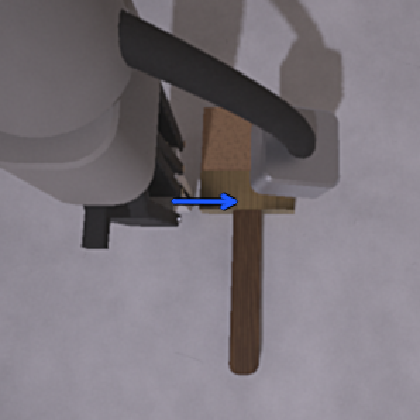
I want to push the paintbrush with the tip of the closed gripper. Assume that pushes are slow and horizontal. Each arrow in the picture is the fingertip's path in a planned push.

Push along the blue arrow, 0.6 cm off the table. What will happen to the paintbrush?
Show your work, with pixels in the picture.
The push goes from (174, 201) to (234, 201).
In the picture, it goes mostly right.
The center of mass is at (247, 202).
The push's line passes through the center of mass.
Pushing right, through the center of mass, slides it with almost no turn.
Answer: It slides along with almost no turn.
